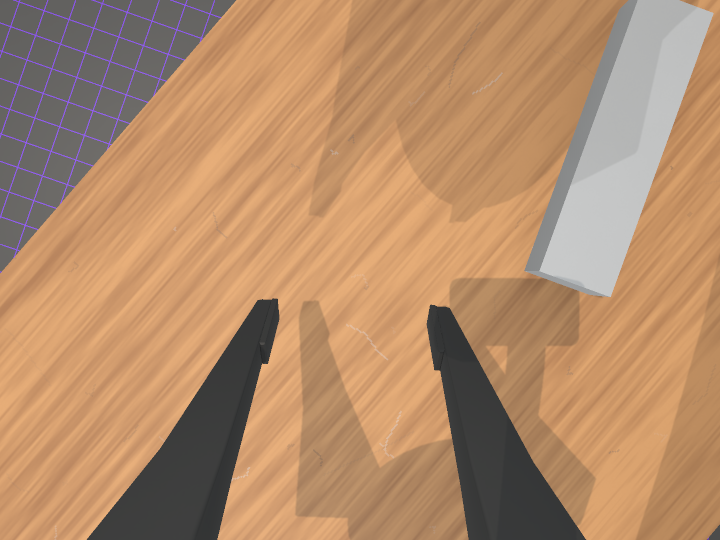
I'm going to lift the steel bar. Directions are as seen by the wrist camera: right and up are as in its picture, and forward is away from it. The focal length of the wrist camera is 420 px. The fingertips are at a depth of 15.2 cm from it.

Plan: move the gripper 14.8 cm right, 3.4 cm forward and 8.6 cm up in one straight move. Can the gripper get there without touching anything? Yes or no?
No

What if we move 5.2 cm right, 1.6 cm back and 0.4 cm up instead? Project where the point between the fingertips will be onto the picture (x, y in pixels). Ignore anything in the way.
(514, 303)
